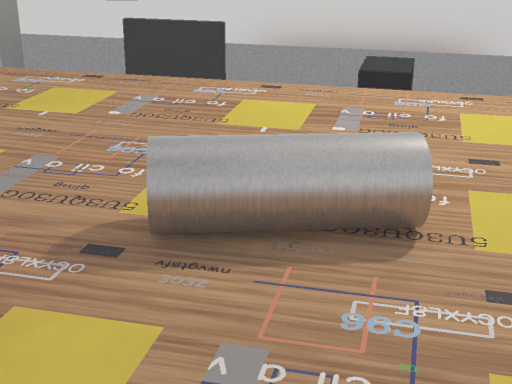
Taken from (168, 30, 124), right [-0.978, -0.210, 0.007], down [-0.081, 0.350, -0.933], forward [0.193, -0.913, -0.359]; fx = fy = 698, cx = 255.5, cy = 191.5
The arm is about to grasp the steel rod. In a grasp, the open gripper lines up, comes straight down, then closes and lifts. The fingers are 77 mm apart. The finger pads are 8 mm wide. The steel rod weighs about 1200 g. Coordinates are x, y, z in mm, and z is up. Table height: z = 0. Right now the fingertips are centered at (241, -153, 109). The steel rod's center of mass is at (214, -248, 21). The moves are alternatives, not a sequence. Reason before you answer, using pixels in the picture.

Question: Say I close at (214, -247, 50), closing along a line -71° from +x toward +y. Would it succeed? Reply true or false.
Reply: Open fingertips: (273, 95) and (304, 143)
Their height above the table: 50 mm
Way in: clear.
Between the pads: nothing. They close 9 mm short of it.
Answer: false

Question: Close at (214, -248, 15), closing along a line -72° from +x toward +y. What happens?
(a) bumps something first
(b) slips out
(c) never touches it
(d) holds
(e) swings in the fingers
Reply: Open fingertips: (273, 164) and (300, 229)
Their height above the table: 15 mm
Way in: clear.
The fingers overlap it by 26 mm from their tips.
Width at the pads: 41 mm
Once gripped, the pads press on it head-on.
Weight: about 1200 g
Center of mass: (285, 182), 0 mm horizontally from the middle of where it's gripped
The pads can hold that.
Answer: d

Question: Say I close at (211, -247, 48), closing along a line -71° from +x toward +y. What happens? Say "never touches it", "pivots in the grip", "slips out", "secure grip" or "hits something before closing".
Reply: Open fingertips: (279, 99) and (311, 149)
Their height above the table: 48 mm
Way in: clear.
Between the pads: nothing. They close 7 mm short of it.
Answer: never touches it
